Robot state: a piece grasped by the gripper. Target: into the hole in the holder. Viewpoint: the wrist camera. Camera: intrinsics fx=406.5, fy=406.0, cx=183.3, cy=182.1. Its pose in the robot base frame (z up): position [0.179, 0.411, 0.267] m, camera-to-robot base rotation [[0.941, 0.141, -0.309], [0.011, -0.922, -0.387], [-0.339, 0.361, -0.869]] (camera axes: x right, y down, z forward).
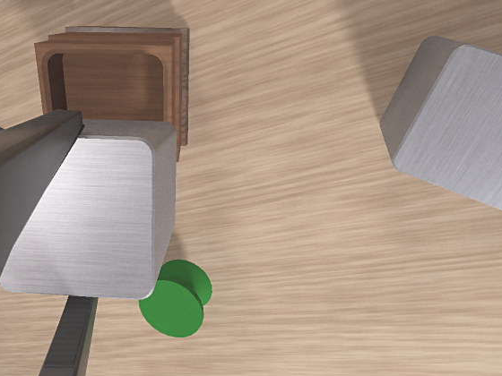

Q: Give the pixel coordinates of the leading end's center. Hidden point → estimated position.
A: (120, 176)
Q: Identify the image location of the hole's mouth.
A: (106, 112)
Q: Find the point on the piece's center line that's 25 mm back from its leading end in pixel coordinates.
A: (105, 189)
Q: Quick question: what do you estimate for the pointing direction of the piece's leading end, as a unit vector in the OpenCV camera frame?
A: [0.08, -0.22, 0.97]
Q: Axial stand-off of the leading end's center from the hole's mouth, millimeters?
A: 14.0 mm
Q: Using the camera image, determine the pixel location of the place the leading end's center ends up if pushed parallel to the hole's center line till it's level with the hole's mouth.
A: (125, 165)
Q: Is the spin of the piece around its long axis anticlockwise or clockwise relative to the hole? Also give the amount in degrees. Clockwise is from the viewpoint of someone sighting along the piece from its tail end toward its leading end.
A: 0 deg
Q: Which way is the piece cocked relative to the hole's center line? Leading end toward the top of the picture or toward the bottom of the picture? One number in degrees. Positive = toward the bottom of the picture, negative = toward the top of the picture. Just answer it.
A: 10
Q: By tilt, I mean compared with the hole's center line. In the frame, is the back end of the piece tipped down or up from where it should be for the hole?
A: up
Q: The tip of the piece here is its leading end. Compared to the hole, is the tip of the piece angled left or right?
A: Right.
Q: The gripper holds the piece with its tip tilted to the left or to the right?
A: The tip is tilted to the right.
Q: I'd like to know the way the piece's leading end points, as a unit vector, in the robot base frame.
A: [-0.26, -0.18, -0.95]
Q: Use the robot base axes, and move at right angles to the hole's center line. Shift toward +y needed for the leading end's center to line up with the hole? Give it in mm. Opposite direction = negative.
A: 25.7
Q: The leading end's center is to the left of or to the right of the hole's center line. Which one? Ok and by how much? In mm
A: 7.2 mm right
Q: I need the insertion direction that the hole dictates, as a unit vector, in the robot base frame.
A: [-0.31, 0.00, -0.95]
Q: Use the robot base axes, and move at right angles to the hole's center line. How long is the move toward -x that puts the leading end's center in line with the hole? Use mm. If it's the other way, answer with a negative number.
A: 7.1
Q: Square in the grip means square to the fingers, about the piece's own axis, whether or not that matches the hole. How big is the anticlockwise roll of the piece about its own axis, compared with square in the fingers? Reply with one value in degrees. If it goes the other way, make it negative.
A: 1
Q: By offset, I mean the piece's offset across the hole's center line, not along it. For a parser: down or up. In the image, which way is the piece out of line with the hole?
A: down
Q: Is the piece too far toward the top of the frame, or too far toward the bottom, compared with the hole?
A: Too far toward the bottom
